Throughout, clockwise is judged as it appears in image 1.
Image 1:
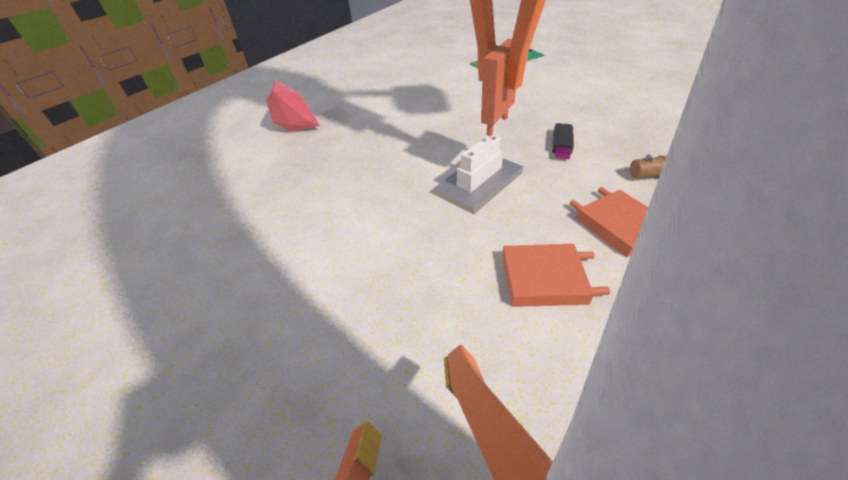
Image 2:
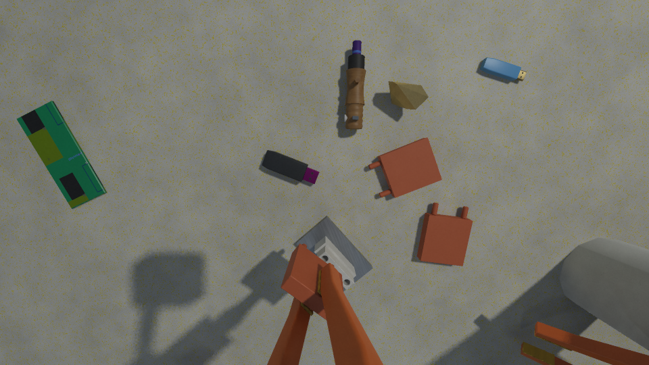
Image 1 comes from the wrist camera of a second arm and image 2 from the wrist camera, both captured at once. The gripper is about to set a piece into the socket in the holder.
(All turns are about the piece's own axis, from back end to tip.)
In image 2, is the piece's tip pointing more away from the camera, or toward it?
away
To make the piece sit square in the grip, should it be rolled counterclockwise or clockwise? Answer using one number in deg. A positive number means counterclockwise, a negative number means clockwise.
-10.7
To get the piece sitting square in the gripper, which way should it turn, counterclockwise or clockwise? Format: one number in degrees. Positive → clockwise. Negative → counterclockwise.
10.7
